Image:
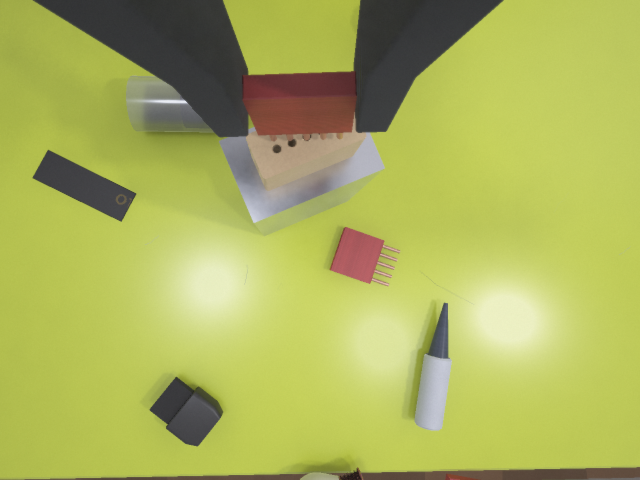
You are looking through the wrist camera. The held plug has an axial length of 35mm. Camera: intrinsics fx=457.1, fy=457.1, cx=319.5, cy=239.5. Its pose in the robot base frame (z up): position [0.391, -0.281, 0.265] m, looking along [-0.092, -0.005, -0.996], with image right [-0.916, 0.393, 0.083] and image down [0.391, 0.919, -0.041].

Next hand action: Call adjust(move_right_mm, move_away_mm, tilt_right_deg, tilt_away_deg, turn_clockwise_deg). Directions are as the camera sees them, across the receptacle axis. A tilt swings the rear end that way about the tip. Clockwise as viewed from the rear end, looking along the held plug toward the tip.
adjust(0.0, 0.9, 7, -3, -22)

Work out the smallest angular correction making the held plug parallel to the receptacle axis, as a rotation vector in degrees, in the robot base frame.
[-6, -4, 0]

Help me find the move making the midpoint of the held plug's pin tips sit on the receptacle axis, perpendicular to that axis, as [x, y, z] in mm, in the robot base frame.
[-0.5, -0.8, 0.0]

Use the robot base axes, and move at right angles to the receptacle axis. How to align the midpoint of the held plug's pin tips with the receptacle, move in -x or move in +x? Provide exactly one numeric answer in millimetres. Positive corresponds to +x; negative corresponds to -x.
-0.5

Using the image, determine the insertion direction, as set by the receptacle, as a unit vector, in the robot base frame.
[0.00, 0.00, -1.00]
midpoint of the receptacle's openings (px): (306, 136)
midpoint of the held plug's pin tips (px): (306, 137)
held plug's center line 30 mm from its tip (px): (300, 94)
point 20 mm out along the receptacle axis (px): (310, 116)
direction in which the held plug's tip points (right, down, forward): [0.02, 0.12, 0.99]
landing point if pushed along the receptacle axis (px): (306, 139)
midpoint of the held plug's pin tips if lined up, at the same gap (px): (307, 134)
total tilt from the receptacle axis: 7.4°
